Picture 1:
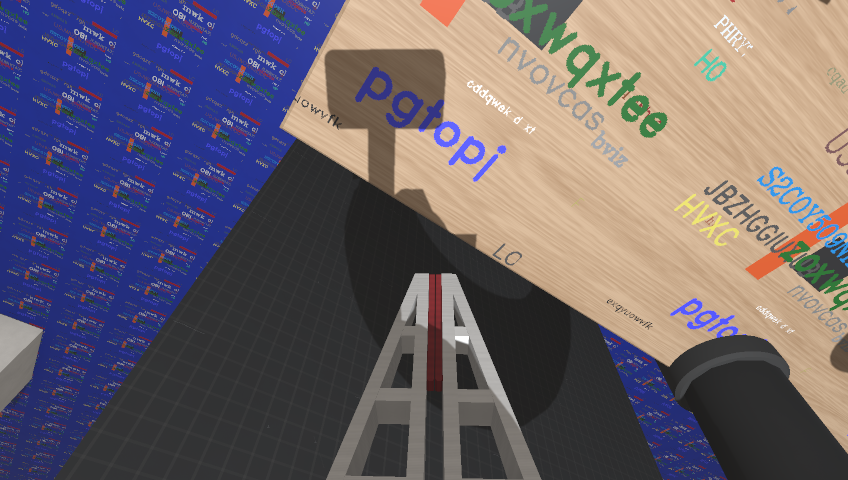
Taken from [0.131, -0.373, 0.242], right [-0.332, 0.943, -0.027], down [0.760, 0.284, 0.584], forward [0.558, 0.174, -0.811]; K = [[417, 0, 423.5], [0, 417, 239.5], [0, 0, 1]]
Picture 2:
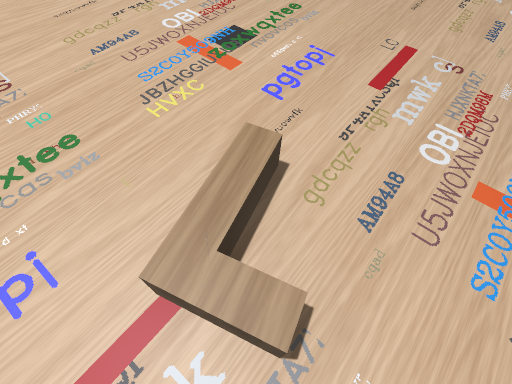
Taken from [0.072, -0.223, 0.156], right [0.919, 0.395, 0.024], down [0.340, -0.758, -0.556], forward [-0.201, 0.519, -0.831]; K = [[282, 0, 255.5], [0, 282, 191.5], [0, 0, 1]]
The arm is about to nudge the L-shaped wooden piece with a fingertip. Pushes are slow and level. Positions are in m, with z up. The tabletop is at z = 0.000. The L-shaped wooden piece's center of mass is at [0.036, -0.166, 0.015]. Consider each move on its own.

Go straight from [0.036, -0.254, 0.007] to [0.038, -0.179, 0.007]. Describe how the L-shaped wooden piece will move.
It slides along with almost no turn.

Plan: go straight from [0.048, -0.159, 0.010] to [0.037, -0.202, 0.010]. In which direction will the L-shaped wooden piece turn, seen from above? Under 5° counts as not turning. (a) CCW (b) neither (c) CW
c

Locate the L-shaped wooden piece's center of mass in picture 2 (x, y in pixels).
[230, 232]

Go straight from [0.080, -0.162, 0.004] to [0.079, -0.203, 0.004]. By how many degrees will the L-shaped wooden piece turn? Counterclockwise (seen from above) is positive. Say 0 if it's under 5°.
-21

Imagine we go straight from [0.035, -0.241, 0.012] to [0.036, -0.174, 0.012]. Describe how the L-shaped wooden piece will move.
It slides along with almost no turn.

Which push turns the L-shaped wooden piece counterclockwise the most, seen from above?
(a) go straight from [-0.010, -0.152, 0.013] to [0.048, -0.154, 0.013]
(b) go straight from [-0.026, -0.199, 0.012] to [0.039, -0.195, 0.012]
(b)

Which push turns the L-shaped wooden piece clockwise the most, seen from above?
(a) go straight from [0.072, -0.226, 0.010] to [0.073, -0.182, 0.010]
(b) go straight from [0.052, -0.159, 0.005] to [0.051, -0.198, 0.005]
(b)

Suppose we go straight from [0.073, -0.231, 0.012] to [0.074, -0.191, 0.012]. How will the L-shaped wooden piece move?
It slides, and turns counterclockwise by about 20° (seen from above).
